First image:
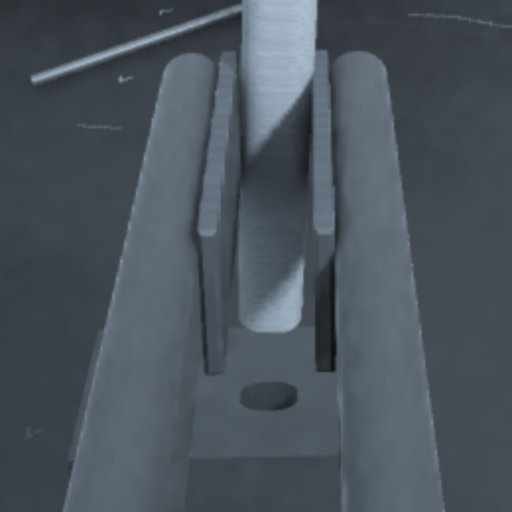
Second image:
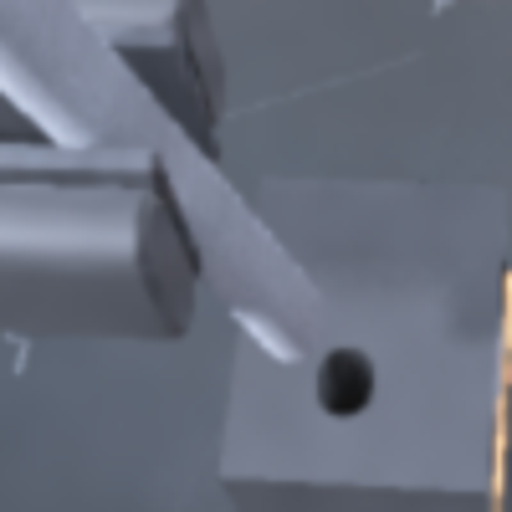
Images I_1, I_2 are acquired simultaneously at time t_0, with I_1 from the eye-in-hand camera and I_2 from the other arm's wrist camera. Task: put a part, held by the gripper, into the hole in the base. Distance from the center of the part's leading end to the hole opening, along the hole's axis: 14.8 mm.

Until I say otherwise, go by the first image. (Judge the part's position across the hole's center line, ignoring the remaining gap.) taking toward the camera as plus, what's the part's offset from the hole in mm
+3 mm
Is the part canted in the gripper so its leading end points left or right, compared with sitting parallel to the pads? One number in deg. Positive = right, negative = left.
-3
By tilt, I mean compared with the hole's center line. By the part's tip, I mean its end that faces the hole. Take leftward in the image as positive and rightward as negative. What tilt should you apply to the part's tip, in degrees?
-2°
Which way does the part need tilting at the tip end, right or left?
Right
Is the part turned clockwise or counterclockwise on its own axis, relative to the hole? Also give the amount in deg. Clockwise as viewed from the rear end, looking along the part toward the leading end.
0°
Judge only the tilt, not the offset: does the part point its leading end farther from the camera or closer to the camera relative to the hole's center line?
Farther
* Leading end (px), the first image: (270, 314)
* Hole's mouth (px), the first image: (268, 396)
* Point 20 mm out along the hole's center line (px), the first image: (264, 267)
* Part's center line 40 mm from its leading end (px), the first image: (277, 62)
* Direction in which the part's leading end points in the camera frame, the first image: [-0.06, 0.79, 0.62]
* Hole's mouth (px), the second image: (345, 381)
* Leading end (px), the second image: (297, 323)
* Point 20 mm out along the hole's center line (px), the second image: (321, 293)
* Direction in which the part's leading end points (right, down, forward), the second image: [0.30, 0.33, 0.90]
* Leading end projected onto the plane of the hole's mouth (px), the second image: (317, 385)
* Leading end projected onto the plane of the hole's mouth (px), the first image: (273, 409)
